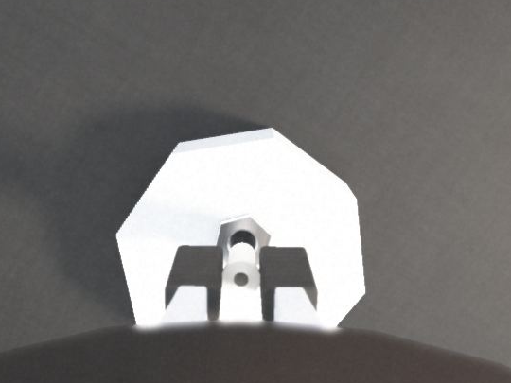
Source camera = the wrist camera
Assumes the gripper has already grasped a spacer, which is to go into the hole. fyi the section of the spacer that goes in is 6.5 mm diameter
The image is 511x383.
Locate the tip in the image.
[242, 255]
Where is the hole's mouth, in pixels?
[242, 243]
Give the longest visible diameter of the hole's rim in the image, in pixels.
27 px
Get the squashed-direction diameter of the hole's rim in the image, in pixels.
25 px
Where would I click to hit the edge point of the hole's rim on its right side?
[256, 244]
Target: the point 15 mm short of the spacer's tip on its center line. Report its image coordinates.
[241, 276]
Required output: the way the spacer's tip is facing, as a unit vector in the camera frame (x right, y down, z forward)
[0.04, -0.35, 0.94]
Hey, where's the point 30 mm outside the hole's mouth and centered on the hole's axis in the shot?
[241, 288]
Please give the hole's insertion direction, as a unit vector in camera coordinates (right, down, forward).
[0.03, -0.35, 0.94]
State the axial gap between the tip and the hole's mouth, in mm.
3.7 mm
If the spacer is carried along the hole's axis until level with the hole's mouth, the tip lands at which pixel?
[242, 250]
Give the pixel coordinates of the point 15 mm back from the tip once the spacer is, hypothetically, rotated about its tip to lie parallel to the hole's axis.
[241, 276]
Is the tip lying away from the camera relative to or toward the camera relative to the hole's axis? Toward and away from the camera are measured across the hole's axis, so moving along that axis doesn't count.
Away
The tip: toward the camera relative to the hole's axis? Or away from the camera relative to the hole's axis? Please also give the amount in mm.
Away, 1.8 mm
